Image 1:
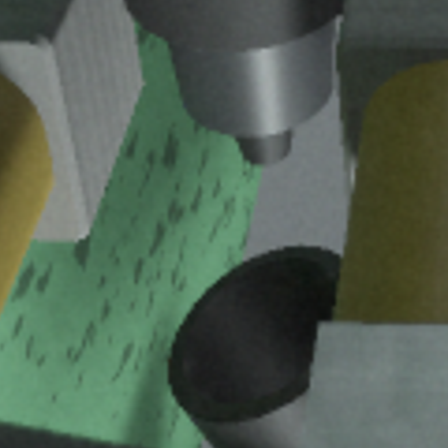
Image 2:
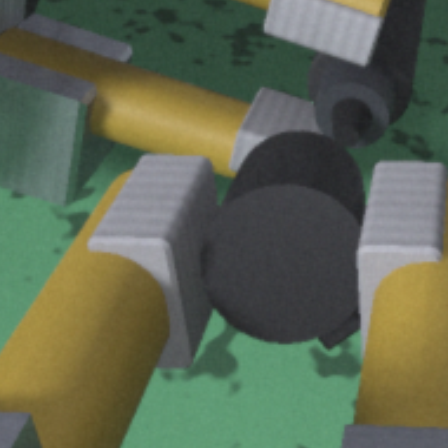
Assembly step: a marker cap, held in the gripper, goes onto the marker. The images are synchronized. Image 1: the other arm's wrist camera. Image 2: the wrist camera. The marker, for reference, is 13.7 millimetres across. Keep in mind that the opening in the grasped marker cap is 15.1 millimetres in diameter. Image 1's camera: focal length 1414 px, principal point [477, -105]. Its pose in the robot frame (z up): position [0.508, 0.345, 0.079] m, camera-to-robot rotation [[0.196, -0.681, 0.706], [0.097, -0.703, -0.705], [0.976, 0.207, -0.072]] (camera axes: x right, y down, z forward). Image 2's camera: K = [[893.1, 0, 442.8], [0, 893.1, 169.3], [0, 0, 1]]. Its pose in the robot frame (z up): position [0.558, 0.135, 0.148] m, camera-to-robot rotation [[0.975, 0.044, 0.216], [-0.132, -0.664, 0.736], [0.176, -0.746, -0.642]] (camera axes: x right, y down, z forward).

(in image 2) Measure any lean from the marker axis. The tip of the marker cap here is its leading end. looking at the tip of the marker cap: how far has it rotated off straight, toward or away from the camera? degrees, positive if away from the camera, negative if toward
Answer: +20°
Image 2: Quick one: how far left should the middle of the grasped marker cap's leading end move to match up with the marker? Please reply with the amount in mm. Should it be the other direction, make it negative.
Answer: -4.2
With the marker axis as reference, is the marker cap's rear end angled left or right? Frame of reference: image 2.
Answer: right
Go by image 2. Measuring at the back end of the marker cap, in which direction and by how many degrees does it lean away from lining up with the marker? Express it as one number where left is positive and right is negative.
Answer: -2°
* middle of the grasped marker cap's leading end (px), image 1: [262, 327]
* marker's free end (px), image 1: [265, 149]
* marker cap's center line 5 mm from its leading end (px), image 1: [286, 362]
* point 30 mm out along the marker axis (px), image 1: [294, 386]
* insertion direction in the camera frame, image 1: [-0.01, -0.85, -0.53]
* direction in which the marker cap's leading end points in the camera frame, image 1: [-0.35, -0.78, -0.52]
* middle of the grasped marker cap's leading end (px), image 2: [300, 193]
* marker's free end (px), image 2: [346, 136]
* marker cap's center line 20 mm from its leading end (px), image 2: [291, 235]
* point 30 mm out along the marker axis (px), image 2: [315, 250]
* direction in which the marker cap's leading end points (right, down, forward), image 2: [-0.11, -0.23, 0.97]
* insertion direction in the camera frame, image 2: [0.04, -0.53, 0.85]
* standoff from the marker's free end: 16.9 mm
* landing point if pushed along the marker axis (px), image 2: [318, 135]
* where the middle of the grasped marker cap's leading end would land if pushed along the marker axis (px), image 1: [243, 184]
